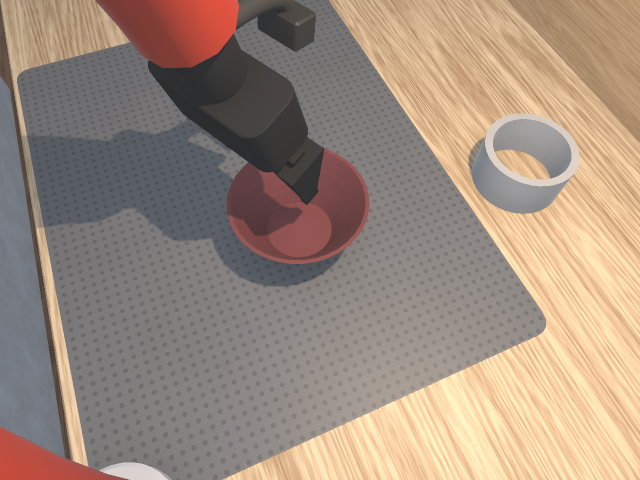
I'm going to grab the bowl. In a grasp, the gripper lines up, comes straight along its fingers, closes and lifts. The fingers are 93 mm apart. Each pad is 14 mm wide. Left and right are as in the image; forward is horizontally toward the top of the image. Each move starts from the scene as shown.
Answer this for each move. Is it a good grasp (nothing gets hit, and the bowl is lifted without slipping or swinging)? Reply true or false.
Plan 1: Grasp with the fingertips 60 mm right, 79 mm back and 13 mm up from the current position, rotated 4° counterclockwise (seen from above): false
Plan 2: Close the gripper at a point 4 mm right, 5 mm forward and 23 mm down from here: false
